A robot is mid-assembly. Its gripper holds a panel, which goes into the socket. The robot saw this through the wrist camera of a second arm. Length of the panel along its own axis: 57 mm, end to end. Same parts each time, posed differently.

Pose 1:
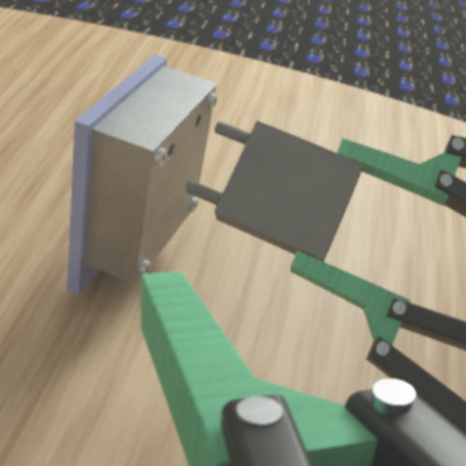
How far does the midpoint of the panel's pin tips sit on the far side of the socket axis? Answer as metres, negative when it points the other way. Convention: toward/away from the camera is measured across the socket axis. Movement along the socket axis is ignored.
-0.0025
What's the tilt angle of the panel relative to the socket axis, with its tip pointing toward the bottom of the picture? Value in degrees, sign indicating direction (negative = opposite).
-1
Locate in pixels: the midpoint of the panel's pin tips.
(202, 155)

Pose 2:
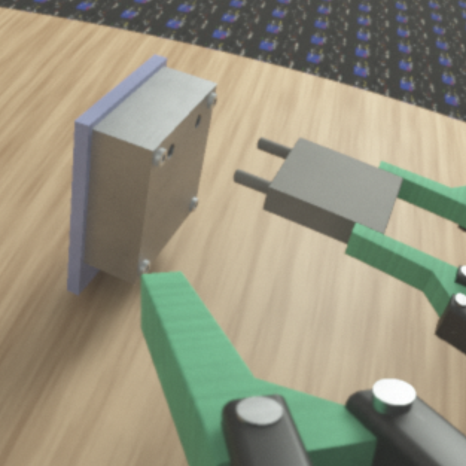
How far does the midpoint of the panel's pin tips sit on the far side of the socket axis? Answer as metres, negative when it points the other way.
0.0002
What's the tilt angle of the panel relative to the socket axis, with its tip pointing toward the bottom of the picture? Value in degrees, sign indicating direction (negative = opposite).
0
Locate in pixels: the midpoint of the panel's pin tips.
(247, 158)

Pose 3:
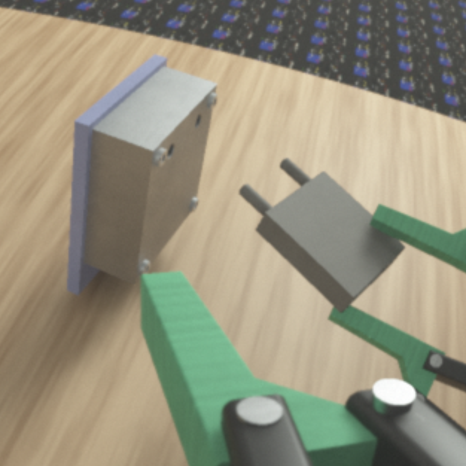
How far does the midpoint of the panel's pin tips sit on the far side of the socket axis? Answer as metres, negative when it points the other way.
0.0041
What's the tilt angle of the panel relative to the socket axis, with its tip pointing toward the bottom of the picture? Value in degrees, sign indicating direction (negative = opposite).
-20
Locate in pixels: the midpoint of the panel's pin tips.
(263, 174)

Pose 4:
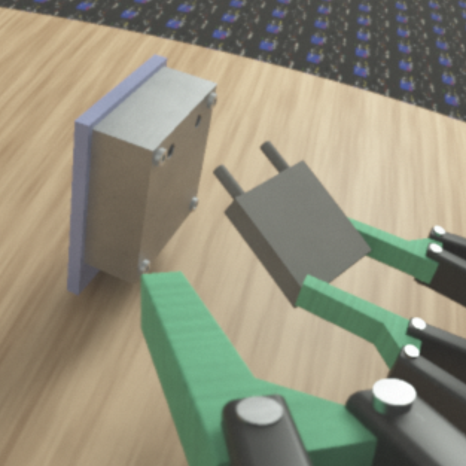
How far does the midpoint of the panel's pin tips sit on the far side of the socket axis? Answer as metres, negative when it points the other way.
-0.0001
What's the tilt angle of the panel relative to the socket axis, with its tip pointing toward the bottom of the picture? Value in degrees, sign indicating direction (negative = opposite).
-31
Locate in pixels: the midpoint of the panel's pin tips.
(241, 155)

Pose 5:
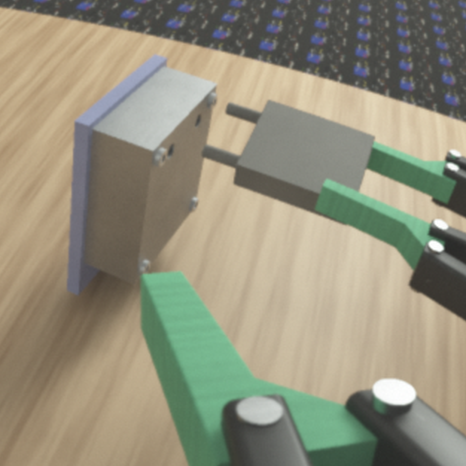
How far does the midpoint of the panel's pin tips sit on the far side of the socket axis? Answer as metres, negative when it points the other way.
-0.0046
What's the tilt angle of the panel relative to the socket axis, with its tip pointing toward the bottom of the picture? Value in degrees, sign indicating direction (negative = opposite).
2
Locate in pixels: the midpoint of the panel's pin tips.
(215, 128)

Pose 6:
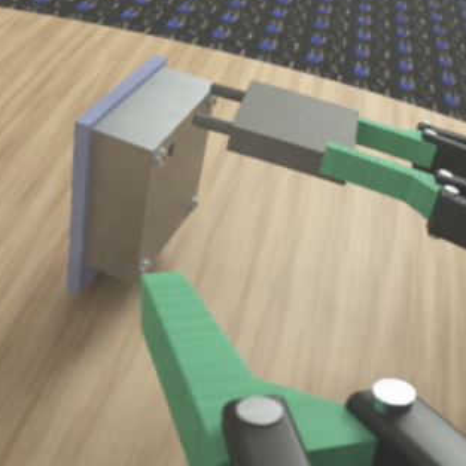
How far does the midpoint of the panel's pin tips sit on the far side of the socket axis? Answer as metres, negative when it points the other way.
-0.0084
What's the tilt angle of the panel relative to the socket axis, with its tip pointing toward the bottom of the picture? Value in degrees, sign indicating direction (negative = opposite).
4
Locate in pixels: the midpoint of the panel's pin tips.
(202, 102)

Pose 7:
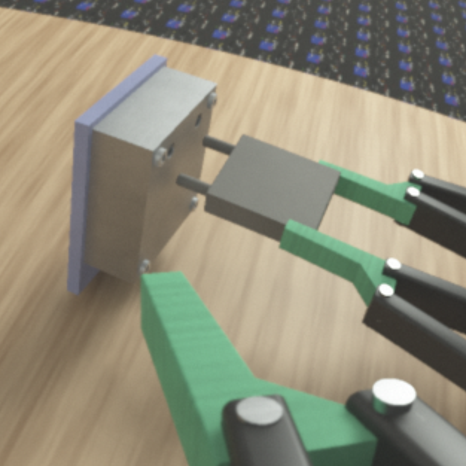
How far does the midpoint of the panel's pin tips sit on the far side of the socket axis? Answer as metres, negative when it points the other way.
0.0135
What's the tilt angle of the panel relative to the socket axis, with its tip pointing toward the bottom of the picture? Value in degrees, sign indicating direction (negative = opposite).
0
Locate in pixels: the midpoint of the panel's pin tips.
(191, 158)

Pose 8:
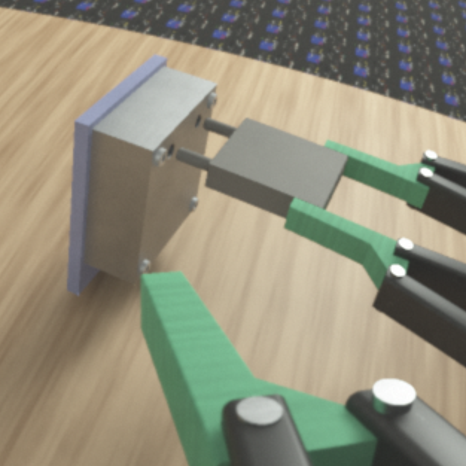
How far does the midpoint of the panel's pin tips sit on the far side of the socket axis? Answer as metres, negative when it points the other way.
0.0000
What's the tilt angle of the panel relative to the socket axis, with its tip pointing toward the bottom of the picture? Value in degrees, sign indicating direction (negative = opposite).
0
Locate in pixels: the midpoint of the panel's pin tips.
(192, 137)
